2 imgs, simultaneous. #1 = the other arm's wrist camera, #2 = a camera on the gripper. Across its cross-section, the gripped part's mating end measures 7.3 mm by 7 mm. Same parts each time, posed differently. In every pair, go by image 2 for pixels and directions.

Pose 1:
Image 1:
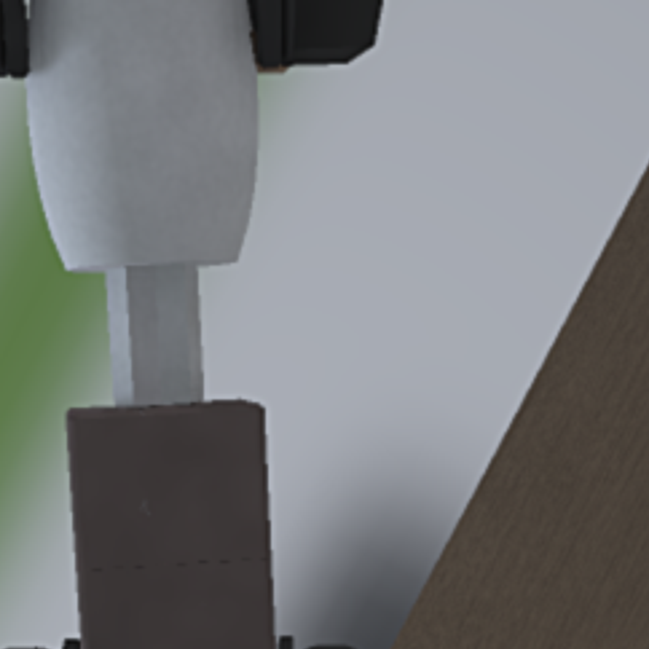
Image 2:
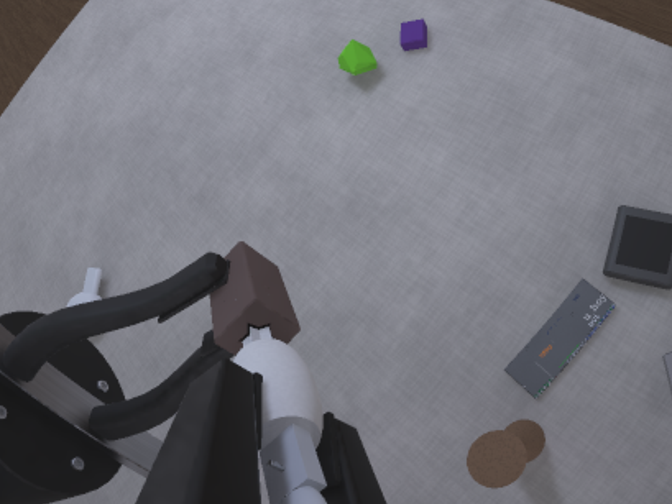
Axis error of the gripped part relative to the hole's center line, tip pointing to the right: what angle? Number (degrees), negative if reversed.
0
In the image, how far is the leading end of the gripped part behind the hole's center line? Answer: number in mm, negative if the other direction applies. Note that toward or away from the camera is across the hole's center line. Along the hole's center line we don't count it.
0
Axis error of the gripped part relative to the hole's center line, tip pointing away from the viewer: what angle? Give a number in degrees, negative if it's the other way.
0
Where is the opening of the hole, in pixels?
[257, 336]

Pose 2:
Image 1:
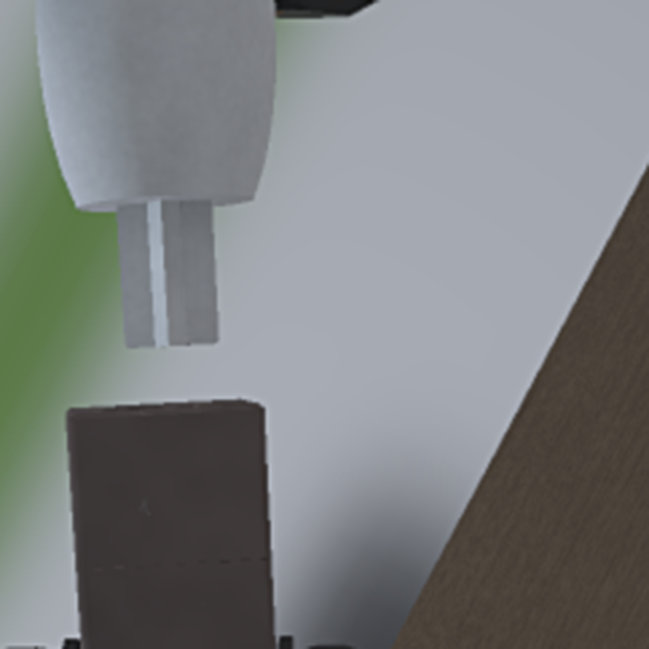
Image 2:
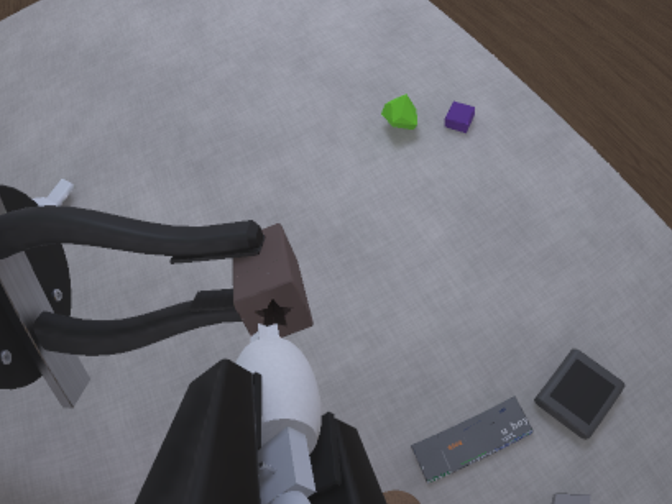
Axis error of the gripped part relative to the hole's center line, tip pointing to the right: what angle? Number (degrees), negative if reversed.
0
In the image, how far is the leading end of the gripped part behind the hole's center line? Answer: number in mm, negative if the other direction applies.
2
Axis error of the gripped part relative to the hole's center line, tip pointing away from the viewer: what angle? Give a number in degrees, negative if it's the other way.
0
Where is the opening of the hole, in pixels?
[274, 315]

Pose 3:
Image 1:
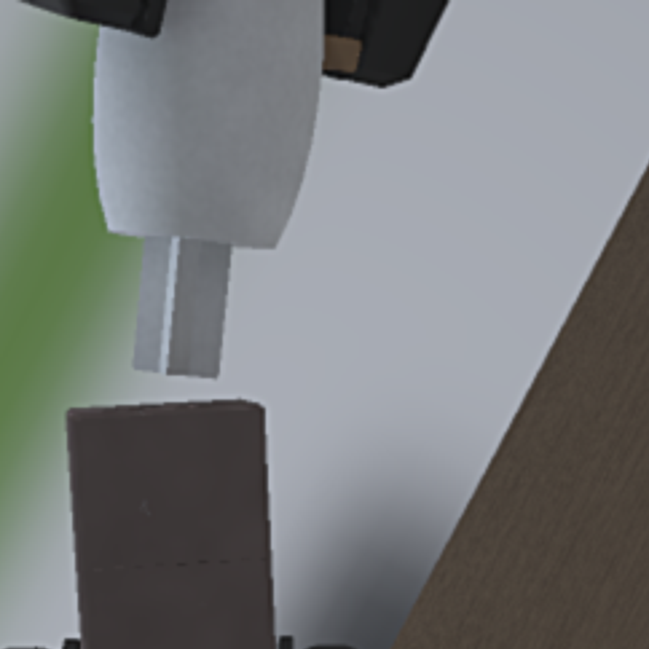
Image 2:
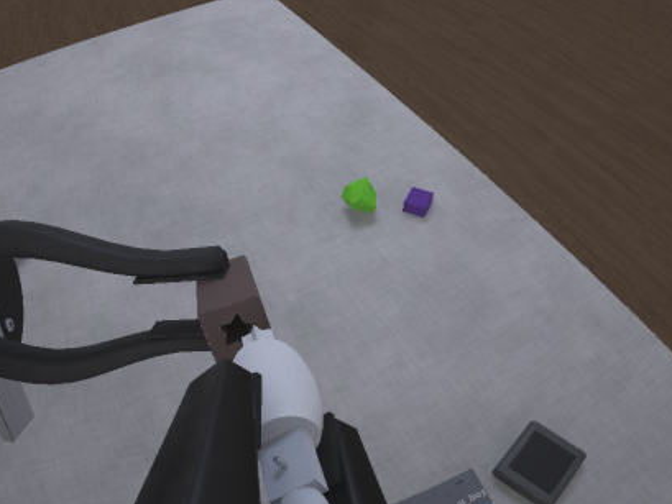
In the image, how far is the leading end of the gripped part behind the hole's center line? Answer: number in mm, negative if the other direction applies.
1
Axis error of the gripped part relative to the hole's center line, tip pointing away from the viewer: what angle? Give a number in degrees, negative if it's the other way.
-9
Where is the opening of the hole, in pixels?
[237, 331]

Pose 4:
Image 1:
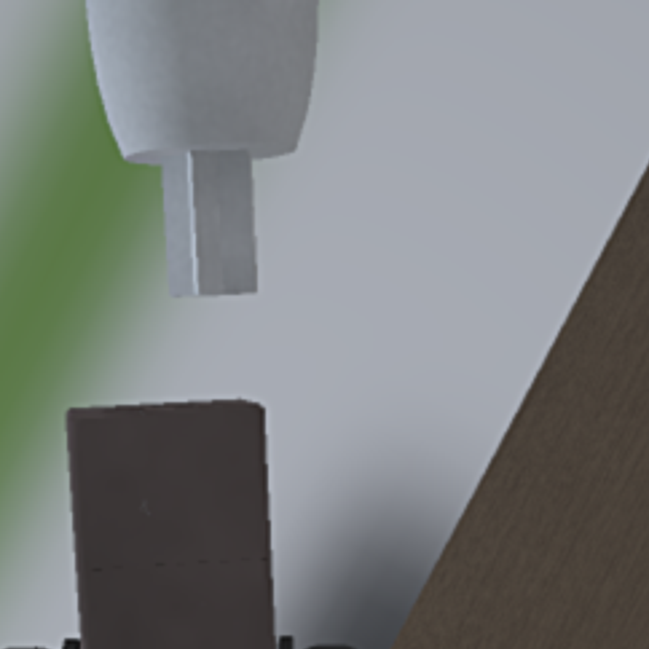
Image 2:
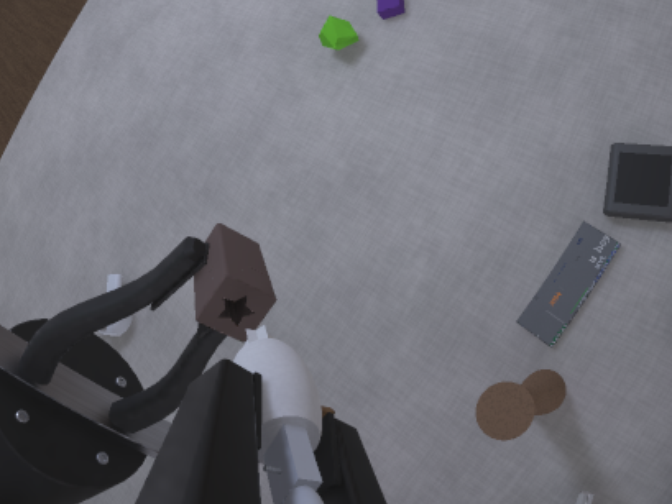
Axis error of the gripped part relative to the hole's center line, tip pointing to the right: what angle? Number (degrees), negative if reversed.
0
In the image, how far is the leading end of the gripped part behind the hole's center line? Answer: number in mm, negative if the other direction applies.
3
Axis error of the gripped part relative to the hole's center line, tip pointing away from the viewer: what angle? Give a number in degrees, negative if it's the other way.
0
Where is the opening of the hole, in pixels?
[236, 310]

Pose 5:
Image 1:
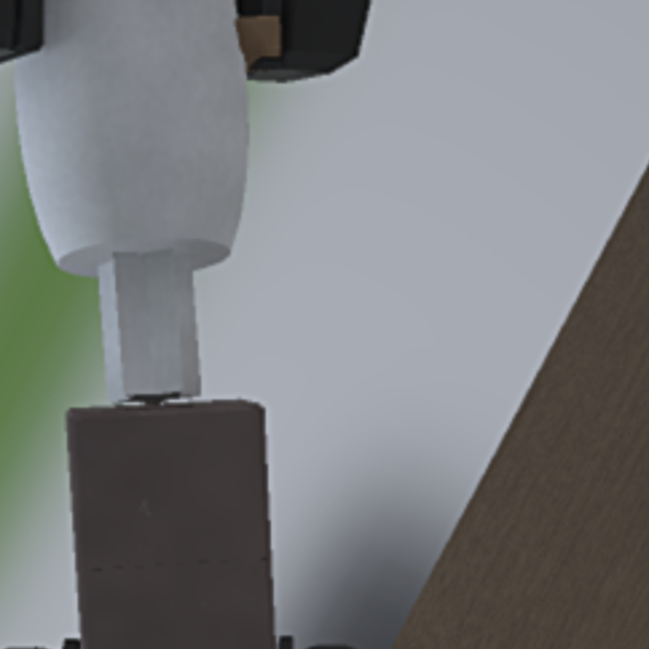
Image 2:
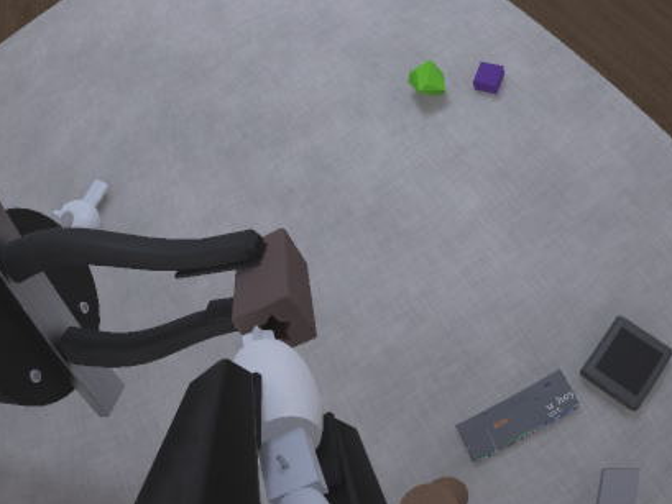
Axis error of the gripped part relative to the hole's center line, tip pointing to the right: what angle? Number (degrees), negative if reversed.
-8
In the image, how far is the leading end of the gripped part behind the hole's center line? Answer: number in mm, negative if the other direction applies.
2
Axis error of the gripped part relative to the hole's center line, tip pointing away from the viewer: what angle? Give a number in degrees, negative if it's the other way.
5
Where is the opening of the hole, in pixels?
[274, 329]
